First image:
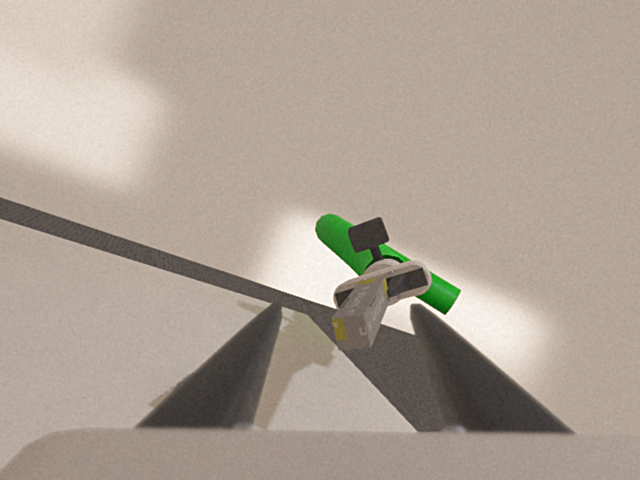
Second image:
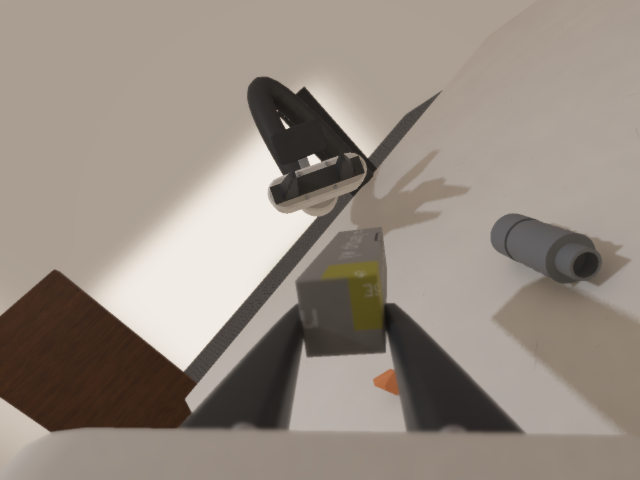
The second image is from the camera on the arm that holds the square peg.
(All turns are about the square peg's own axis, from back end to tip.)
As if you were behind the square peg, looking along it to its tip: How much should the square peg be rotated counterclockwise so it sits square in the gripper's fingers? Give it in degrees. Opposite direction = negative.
-7

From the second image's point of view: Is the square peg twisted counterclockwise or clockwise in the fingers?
Counterclockwise

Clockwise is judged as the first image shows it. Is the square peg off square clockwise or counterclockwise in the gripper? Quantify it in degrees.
Clockwise, 7°

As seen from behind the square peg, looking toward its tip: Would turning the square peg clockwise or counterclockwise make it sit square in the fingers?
Clockwise

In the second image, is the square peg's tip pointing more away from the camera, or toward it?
Away
